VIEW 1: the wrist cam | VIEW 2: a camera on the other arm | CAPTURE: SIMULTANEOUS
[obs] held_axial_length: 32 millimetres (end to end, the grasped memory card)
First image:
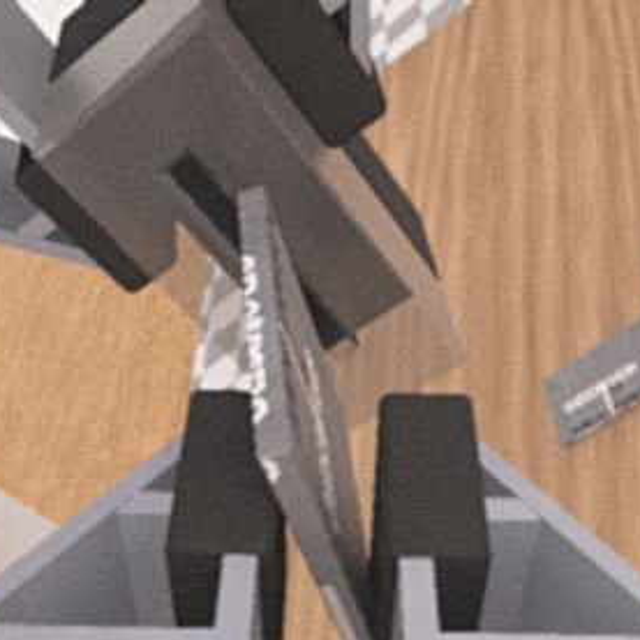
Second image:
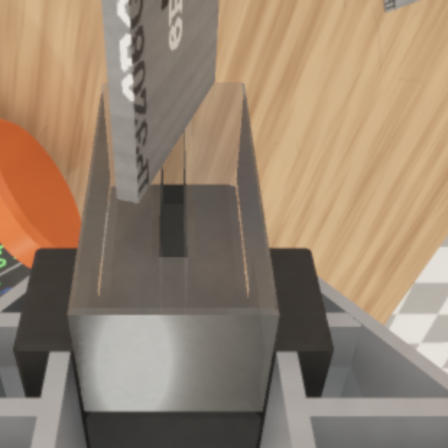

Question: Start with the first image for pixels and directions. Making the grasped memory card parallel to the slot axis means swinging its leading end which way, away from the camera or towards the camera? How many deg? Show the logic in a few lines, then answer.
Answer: If it were straight, the grasped memory card would be seen about 34° from end-on
It's seen about 34° from end-on
Its rear end leans 34 - 34 = 0°
Final answer: 0°
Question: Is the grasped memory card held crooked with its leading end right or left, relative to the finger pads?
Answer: left
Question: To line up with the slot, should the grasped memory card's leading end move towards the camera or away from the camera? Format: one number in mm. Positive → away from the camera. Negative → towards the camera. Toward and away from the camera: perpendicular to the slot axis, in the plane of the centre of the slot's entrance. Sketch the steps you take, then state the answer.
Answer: The first image: leading end at (295, 310), slot at (271, 272)
The second image: leading end at (171, 135), slot at (173, 173)
Let g be the gap along the axis, d the offset away from the first image's camera, and s the offset to the right in the first image
s ≈ 1.7 mm
In the first image it looks 3.3 mm out along the axis: 0.52 g + 0.85 d - 0.01 s = 3.3
In the second image it looks 3.7 mm out along the axis: 0.83 g + 0.47 d + 0.28 s = 3.7
Solving: g = 2.6 mm, d = 2.3 mm
Final answer: -2.3
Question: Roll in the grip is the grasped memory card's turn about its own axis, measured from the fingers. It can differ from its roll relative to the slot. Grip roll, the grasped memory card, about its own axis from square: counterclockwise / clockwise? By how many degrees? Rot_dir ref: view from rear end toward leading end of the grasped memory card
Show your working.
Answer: Across its leading end, its midline runs from (284, 313) to (306, 306)
Square in the fingers, that would run from (283, 310) to (307, 309)
So it's rolled about 17° counterclockwise
Final answer: counterclockwise, 17°
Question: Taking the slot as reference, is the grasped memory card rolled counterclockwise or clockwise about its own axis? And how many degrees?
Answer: clockwise, 19°
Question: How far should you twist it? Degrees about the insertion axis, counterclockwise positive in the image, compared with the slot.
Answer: +19
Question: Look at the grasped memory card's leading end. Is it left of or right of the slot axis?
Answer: right
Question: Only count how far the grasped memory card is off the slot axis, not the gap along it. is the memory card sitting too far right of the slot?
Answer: yes
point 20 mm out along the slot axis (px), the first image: (287, 417)
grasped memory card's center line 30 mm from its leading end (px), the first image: (327, 559)
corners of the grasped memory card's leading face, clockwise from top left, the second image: (197, 80), (215, 83), (138, 205), (116, 200)
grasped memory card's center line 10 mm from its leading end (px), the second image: (171, 34)
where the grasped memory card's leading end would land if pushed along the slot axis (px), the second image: (171, 157)
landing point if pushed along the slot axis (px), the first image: (293, 294)
